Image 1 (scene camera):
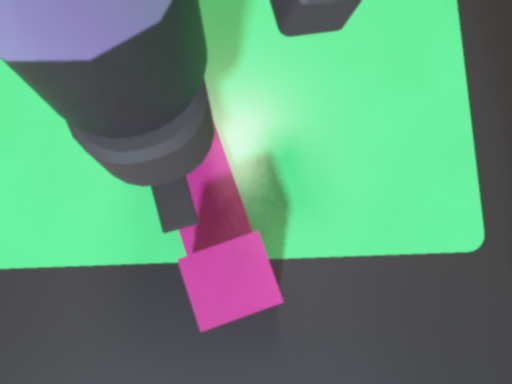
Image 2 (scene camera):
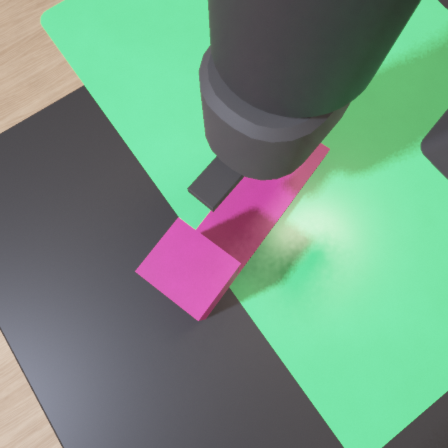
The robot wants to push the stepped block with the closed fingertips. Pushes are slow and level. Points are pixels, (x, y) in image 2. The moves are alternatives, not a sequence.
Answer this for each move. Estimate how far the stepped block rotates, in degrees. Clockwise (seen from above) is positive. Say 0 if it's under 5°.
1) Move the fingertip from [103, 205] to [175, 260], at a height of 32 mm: -8
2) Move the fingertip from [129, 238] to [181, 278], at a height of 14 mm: -16
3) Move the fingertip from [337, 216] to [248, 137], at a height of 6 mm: -32
